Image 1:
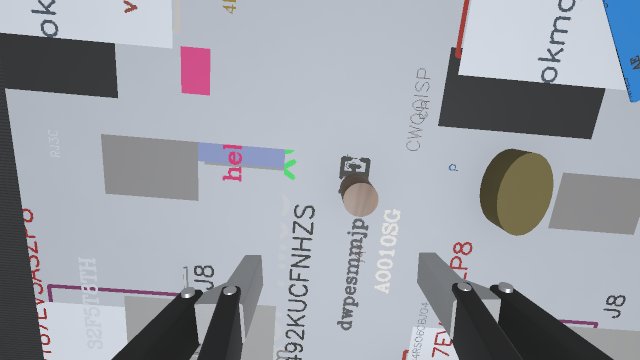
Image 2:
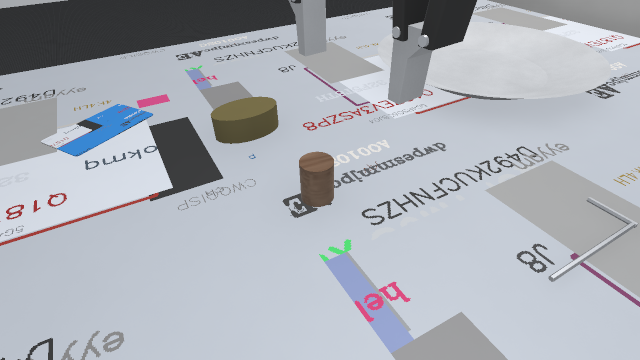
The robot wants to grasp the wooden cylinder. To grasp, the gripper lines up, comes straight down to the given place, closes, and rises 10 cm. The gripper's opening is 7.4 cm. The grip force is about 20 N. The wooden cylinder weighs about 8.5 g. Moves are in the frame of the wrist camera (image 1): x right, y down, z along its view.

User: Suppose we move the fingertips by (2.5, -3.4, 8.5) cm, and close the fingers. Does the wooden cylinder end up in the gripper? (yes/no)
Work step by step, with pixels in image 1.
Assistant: Open fingertips: (316, 192) and (413, 190)
Their height above the table: 0.6 cm
Way in: clear.
The fingers overlap it by 2.5 cm from their tips.
Width at the pads: 2.3 cm
Once gripped, the pads press on it head-on.
Weight: about 8.5 g
Center of mass: (357, 194), 0.1 cm horizontally from the middle of where it's gripped
The pads can hold that.
Answer: yes
